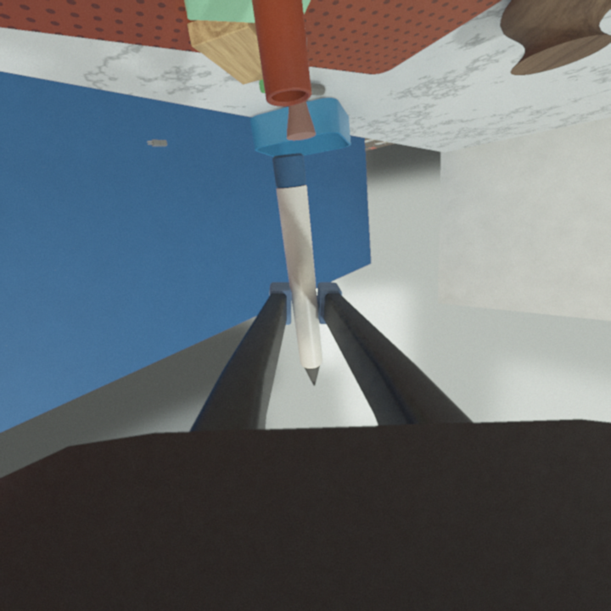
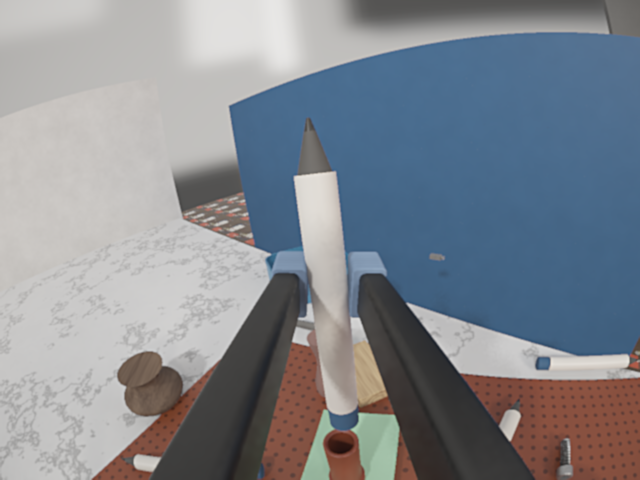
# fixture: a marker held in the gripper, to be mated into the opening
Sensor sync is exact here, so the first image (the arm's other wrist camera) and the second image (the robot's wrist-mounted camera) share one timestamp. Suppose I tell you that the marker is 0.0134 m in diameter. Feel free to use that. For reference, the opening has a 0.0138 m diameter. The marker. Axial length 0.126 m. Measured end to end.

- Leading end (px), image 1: (287, 154)
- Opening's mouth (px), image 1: (288, 98)
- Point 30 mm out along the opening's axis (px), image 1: (298, 179)
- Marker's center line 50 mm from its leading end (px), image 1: (300, 267)
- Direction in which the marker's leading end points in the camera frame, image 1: [-0.10, -0.89, -0.44]
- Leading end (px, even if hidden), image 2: (344, 421)
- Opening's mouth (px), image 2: (340, 441)
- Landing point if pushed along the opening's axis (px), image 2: (347, 441)
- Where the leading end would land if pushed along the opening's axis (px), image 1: (280, 99)
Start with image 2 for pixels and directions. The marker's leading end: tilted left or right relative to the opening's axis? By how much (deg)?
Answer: Left, 1°
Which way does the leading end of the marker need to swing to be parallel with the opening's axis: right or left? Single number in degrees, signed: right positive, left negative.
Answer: 1
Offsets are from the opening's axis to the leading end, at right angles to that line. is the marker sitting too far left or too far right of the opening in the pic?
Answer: too far right
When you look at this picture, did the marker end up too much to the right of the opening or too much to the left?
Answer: right
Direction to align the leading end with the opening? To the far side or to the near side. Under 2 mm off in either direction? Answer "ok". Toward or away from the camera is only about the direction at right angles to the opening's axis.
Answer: ok
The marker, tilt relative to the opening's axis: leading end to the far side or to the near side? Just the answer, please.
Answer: Near side
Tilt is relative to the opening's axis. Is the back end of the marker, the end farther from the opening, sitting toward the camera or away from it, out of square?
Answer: Away from it
